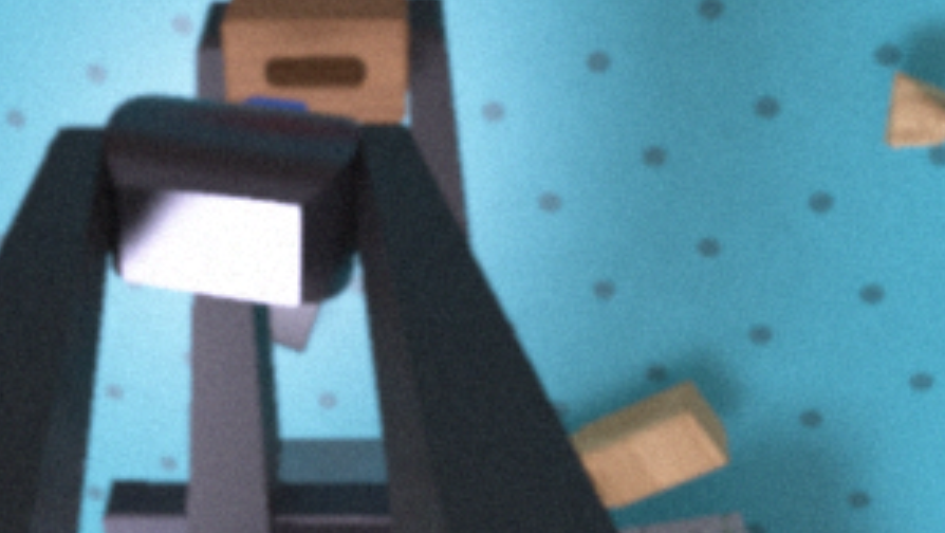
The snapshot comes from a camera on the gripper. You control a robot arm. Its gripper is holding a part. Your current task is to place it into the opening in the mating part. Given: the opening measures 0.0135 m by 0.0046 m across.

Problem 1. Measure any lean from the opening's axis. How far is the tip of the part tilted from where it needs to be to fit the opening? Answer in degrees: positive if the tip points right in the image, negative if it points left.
+9°

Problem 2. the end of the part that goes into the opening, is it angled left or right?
right

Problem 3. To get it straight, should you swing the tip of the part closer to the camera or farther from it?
farther

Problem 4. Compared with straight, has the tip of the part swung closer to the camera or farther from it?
closer

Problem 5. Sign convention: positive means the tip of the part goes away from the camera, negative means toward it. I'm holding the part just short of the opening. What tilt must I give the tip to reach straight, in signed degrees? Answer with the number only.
2

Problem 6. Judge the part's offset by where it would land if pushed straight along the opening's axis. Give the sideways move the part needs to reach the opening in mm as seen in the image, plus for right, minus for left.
+4.2 mm

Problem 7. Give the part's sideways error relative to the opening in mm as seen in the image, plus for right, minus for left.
-4.2 mm

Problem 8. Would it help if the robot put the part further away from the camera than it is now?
No
